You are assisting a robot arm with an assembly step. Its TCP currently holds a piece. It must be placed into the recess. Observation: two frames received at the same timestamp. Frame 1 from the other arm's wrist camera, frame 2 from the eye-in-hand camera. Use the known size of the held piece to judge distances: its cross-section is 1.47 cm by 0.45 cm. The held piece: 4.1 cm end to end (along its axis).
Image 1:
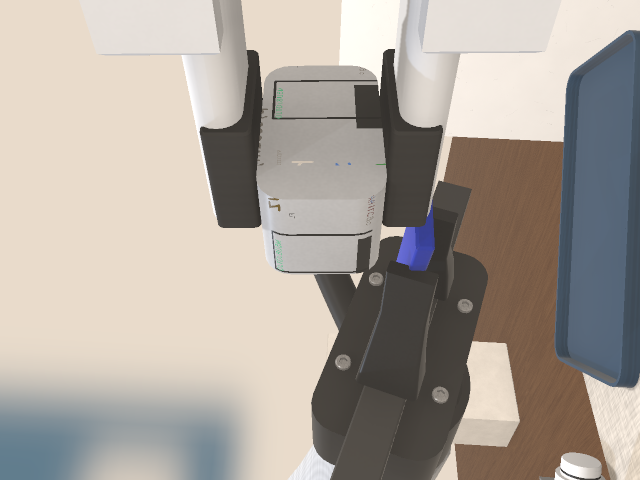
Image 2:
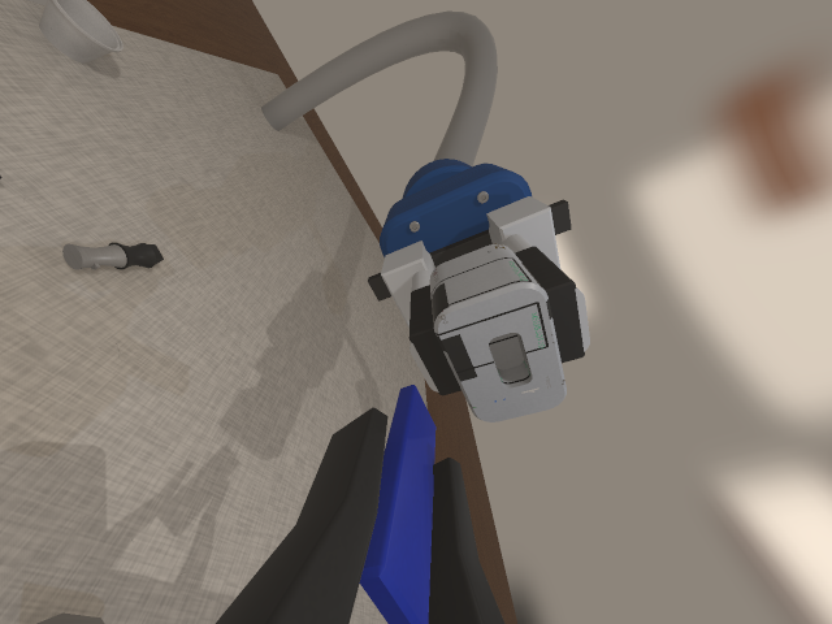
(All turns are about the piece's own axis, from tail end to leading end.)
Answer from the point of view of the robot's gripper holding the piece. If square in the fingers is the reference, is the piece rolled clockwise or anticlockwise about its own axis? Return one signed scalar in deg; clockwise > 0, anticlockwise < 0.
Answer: 19.8

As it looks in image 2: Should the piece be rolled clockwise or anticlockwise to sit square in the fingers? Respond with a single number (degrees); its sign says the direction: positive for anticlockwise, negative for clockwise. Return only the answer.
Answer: 19.8

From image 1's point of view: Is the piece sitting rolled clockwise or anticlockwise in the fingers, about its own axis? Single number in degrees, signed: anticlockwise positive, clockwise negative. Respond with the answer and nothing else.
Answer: 19.8
